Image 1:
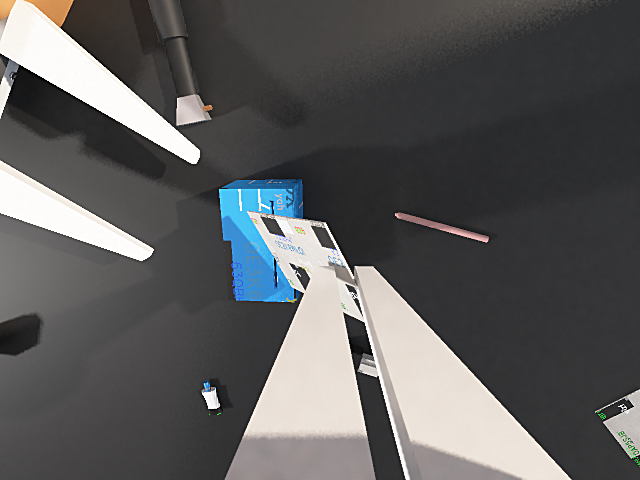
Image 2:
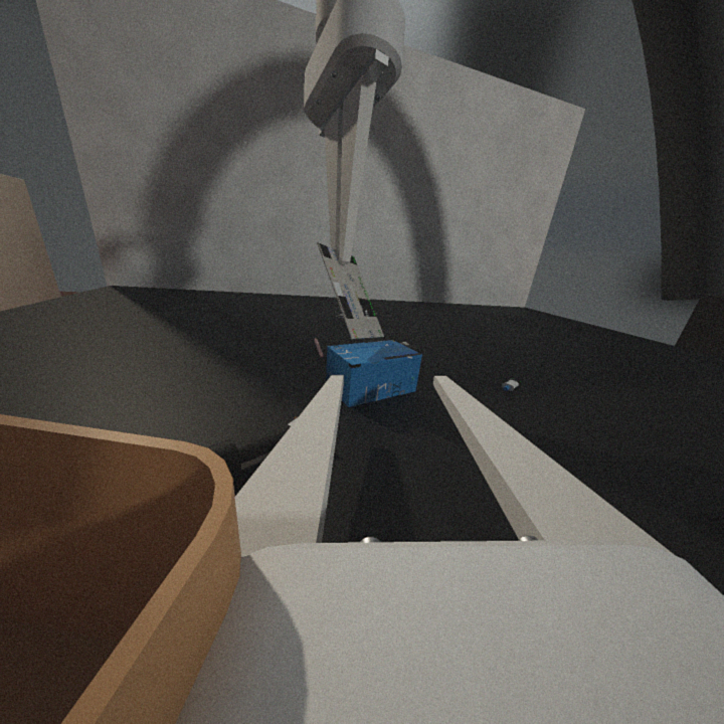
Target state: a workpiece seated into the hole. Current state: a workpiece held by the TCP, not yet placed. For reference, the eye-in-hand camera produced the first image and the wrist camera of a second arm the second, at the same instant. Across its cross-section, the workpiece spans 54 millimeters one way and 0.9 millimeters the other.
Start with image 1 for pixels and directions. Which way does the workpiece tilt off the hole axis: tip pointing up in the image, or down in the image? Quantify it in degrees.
down, 8 deg
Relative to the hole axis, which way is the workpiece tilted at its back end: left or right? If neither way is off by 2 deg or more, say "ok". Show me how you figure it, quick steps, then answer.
Tip at (270, 250)
50 mm back along its center line: (311, 264)
If it were straight, that would be at (246, 282)
The difference has a component of 60.9 px right
At about 2.08 px/mm, that's 60.9 / 2.08 = 29.3 mm
Its back end leans asin(29.3 / 50) = 36° that way, so its tip points left
Answer: right
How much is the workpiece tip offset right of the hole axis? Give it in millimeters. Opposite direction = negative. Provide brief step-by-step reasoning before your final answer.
Tip at (270, 250), hole at (274, 245)
Gap along the axis ≈ 8.8 mm
Pushed straight in, it lands at (273, 245)
Its miss has a component of 0.2 px left
Scale that way ≈ 1.64 px/mm
Offset = 0.2 / 1.64 = 0.1 mm
Answer: -0.1
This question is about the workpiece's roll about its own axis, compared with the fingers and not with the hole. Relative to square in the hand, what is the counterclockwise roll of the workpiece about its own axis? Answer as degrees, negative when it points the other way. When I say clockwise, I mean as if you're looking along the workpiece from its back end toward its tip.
+32
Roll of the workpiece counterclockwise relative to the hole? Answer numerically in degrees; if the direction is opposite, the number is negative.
+28
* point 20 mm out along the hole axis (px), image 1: (266, 256)
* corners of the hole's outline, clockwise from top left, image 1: (270, 202), (273, 202), (277, 286), (275, 286)
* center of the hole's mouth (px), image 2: (368, 347)
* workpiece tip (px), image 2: (369, 337)
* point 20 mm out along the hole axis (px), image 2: (370, 325)
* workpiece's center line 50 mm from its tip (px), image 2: (350, 286)
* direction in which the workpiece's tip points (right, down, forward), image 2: [0.34, 0.94, -0.09]
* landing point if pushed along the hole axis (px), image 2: (368, 347)
